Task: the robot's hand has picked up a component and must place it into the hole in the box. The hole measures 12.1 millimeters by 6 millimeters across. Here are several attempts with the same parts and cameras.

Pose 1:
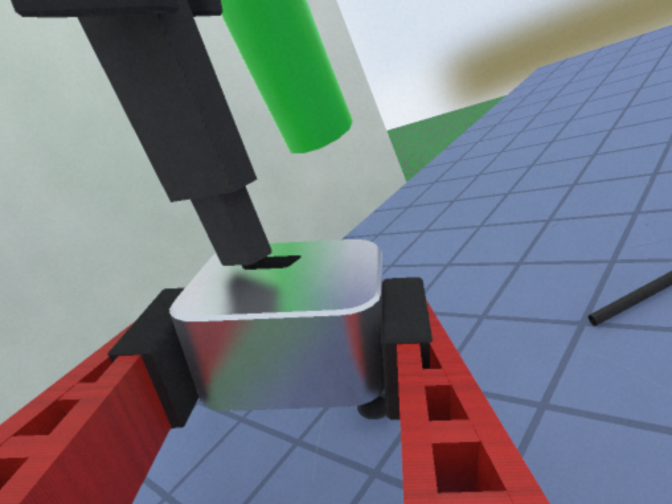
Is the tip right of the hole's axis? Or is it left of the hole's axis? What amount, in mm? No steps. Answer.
left, 4.3 mm
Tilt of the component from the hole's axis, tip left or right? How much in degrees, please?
right, 11 degrees
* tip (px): (244, 259)
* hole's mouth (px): (268, 262)
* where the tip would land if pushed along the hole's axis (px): (247, 271)
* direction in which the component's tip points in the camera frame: [0.25, 0.83, 0.49]

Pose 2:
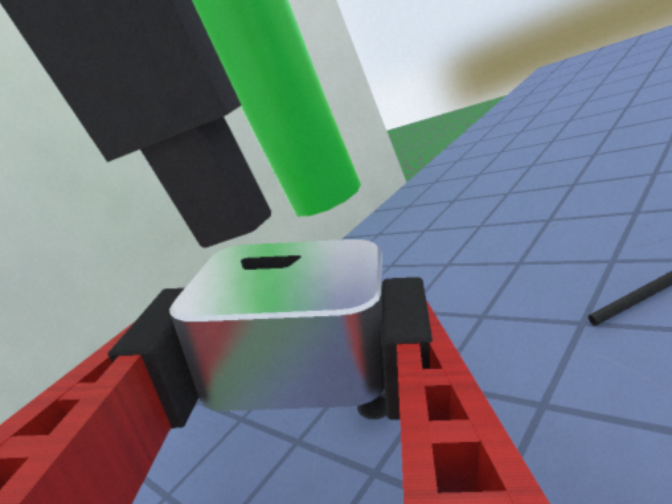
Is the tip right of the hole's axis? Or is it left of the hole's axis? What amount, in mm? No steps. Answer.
left, 4.4 mm
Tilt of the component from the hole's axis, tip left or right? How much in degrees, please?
right, 16 degrees
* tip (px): (232, 233)
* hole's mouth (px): (268, 262)
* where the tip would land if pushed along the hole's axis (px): (255, 328)
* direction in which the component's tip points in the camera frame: [0.32, 0.78, 0.53]

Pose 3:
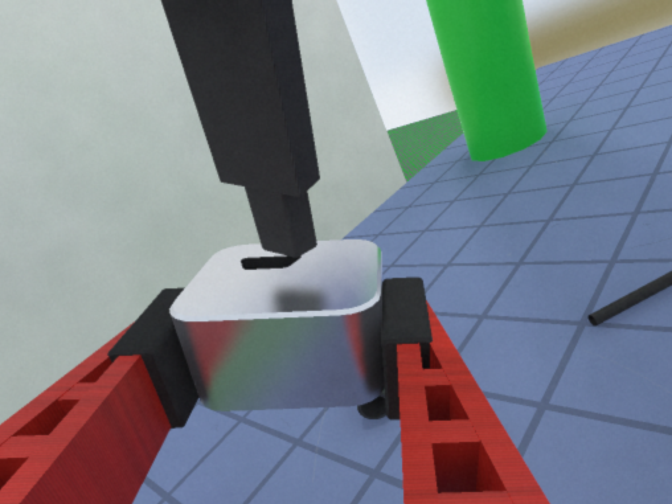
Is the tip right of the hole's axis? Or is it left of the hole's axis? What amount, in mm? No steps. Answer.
right, 3.6 mm
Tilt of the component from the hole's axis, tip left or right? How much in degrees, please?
right, 4 degrees
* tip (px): (286, 246)
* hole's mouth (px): (268, 262)
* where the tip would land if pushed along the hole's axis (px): (290, 269)
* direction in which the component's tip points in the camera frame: [0.05, 0.71, 0.70]
